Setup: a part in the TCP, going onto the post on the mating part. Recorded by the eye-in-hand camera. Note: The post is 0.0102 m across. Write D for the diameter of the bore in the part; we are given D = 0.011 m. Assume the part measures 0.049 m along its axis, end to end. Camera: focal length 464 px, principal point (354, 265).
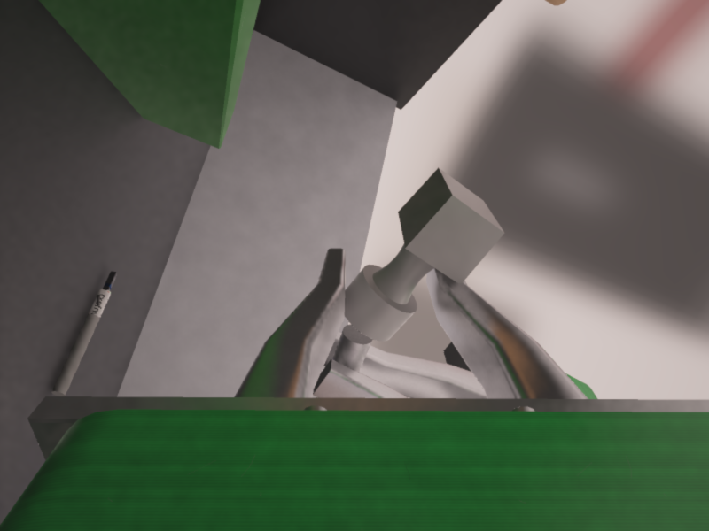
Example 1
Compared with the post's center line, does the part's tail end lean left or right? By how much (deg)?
right, 18 deg
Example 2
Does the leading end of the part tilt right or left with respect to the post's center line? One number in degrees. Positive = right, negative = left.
-18
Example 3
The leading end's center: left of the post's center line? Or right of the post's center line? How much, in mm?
0 mm
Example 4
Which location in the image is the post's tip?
(357, 334)
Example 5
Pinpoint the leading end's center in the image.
(365, 316)
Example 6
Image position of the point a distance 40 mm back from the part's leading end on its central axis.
(448, 222)
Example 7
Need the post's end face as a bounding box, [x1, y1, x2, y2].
[343, 324, 372, 344]
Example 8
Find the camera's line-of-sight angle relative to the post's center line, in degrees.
56 deg
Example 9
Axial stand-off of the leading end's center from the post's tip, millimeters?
7 mm
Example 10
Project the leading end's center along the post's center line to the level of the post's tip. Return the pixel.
(358, 334)
